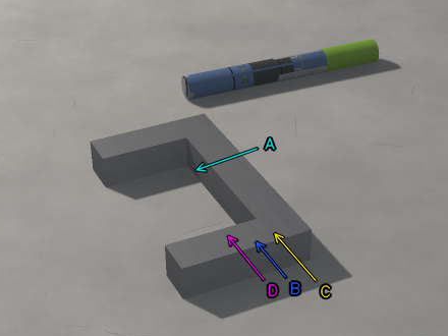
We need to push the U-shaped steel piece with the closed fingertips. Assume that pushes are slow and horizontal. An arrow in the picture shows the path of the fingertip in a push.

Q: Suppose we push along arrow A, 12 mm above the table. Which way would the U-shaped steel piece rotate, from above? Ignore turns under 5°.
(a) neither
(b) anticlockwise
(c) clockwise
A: b
